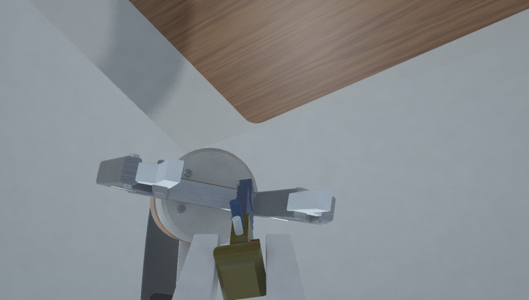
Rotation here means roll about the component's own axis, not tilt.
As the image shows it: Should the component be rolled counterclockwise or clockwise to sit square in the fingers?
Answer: clockwise
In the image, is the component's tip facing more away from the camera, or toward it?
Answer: away
